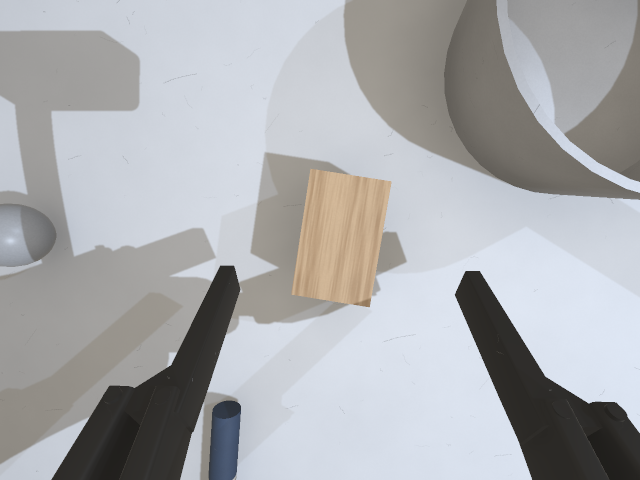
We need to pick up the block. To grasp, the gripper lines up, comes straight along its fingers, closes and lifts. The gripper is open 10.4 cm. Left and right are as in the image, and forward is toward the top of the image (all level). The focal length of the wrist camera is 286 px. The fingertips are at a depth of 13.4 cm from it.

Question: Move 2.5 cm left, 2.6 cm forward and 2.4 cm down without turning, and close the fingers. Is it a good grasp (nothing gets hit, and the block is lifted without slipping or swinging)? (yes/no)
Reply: yes

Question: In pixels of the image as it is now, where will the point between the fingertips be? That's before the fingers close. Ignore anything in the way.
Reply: (298, 224)
